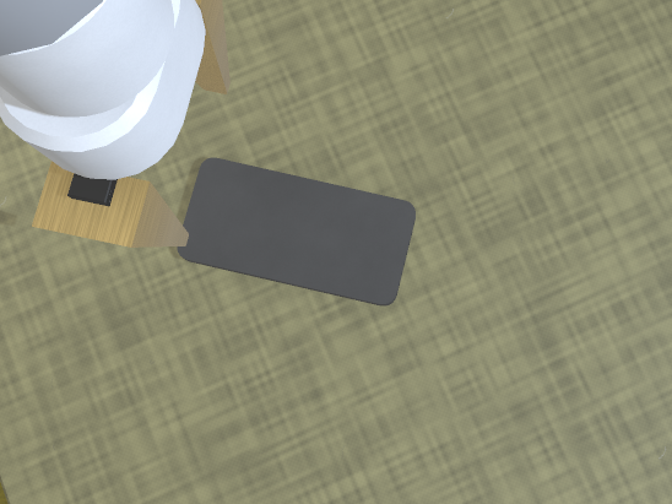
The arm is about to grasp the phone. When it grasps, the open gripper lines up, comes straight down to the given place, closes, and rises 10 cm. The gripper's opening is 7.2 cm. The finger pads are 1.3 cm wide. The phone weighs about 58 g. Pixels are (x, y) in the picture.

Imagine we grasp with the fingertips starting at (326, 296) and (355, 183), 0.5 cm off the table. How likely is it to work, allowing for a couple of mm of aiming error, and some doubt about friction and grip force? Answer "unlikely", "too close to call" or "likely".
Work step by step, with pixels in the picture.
Way in: clear.
The fingers overlap it by 0.3 cm from their tips.
Width at the pads: 6.4 cm
Once gripped, the pads press on it head-on.
Weight: about 58 g
Center of mass: (297, 231), 2.7 cm horizontally from the middle of where it's gripped
The pads can hold that.
Answer: likely
